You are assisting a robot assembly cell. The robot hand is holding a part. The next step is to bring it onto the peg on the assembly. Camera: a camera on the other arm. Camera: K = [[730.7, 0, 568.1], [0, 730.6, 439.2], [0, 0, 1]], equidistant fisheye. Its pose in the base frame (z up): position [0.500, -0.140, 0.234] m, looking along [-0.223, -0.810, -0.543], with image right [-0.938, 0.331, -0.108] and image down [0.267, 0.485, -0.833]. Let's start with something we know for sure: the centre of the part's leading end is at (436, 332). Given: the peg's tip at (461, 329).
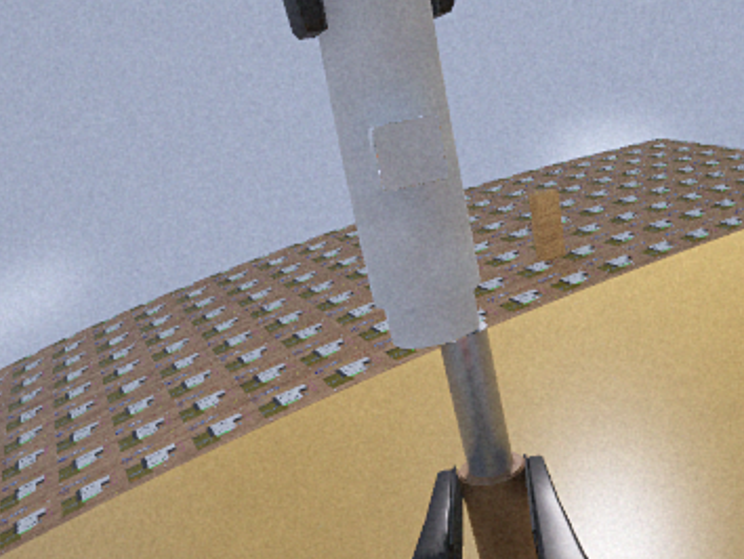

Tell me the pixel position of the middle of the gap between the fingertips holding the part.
(375, 24)
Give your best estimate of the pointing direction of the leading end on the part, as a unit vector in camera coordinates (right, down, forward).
[0.14, 0.88, 0.45]
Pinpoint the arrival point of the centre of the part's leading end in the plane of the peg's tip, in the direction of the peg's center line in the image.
(437, 336)
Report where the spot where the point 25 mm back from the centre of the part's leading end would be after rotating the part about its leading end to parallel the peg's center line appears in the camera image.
(411, 215)
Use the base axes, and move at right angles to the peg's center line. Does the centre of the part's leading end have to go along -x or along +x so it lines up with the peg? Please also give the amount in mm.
5 mm -x
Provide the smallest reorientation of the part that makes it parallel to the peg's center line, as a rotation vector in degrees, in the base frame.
[0, 0, 0]
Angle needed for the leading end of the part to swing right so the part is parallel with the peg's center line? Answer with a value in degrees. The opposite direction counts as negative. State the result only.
0.0
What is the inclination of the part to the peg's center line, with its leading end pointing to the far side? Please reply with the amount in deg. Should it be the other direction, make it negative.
0.0
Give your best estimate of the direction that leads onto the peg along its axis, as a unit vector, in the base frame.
[0.00, 0.11, -0.99]
